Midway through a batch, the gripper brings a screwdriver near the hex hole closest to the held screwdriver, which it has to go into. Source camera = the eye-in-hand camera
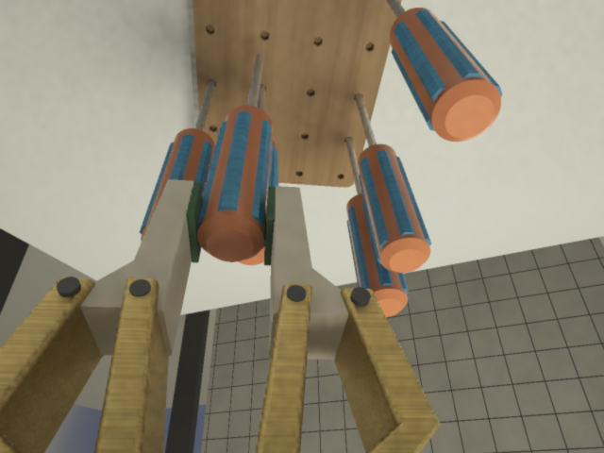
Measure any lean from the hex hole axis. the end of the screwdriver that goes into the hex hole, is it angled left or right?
right
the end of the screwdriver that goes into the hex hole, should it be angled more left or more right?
left
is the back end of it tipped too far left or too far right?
left
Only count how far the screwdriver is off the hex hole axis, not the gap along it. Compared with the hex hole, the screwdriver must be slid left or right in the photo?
Right
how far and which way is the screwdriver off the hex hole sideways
2 mm left
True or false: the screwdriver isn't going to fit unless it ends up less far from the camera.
True
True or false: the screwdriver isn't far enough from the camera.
False
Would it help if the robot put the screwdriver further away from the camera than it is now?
No
